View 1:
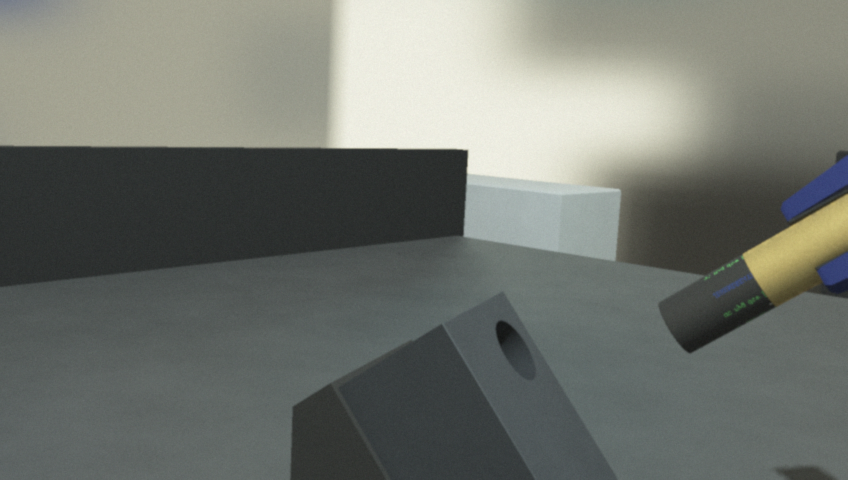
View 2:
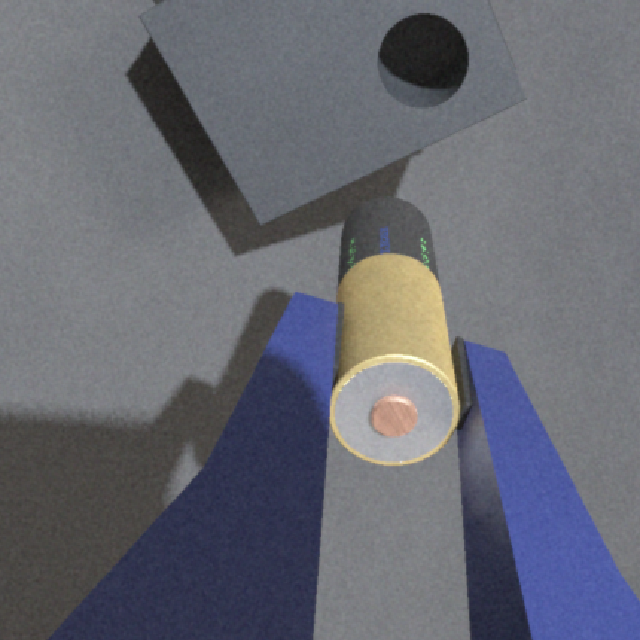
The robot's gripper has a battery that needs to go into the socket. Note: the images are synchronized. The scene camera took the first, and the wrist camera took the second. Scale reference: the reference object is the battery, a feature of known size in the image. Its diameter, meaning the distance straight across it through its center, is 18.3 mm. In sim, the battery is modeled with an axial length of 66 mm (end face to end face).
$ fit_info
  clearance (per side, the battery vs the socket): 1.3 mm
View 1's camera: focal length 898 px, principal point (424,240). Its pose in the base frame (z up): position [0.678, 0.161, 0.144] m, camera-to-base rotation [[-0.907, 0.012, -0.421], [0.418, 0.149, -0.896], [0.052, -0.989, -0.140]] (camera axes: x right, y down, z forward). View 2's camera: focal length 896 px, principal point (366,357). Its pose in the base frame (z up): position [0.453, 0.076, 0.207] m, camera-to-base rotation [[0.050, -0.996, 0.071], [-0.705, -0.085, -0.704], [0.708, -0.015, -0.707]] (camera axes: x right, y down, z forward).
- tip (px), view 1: (674,327)
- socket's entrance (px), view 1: (516,350)
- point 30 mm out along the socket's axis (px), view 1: (597,302)
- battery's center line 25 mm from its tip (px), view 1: (746,287)
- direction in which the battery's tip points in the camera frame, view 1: [-0.77, 0.52, 0.37]
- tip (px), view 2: (386,239)
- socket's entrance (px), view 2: (423,61)
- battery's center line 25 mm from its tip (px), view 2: (388,291)
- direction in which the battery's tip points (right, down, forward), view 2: [0.00, -0.49, 0.87]
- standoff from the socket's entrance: 40.9 mm
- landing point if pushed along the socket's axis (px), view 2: (385,177)
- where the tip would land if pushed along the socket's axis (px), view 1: (565,387)
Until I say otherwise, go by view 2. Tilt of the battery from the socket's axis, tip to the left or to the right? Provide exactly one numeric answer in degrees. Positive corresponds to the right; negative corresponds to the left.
-0.7
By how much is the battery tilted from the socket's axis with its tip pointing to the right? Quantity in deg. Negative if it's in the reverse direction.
-0.7
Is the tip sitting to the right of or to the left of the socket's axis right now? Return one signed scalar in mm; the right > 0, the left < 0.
-8.3
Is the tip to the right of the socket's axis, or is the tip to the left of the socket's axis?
left
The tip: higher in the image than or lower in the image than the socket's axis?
lower
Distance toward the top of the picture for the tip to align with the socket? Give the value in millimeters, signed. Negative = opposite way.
27.0
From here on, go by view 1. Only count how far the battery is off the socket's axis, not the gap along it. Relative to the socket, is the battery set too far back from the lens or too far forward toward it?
Too far back from the lens, 22.1 mm.
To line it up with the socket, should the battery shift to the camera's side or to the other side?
the camera's side
